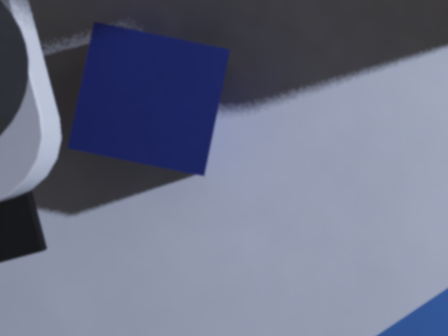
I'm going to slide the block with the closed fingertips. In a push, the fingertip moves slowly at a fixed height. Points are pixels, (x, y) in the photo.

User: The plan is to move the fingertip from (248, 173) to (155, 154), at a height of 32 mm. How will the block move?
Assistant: It slides, and turns clockwise by about 30° (seen from above).
